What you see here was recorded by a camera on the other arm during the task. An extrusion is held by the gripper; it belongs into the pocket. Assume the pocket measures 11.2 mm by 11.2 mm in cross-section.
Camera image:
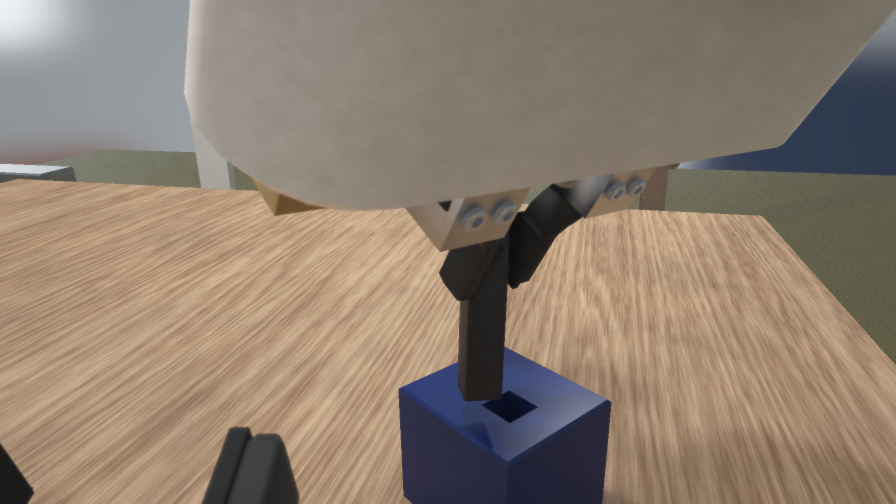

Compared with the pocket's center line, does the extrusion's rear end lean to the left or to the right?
right
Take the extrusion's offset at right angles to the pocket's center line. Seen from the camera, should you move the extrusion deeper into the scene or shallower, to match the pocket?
Deeper
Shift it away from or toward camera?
Away
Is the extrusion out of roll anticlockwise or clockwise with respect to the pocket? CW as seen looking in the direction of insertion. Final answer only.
clockwise
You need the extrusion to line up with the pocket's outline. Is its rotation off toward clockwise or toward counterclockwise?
It's off toward clockwise.
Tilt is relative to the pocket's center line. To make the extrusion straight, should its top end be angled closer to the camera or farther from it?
It should be angled closer to the camera.
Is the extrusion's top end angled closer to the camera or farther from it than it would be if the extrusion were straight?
It's angled farther from the camera.
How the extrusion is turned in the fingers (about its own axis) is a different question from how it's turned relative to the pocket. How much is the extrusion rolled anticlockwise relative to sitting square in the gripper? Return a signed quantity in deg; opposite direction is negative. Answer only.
-29
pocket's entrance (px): (509, 406)
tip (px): (479, 391)
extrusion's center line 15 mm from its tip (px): (481, 338)
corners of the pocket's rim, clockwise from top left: (481, 404), (509, 390), (538, 407), (509, 423)
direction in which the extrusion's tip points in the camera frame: [-0.03, 0.97, 0.24]
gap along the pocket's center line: 0.008 m
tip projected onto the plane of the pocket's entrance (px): (478, 417)
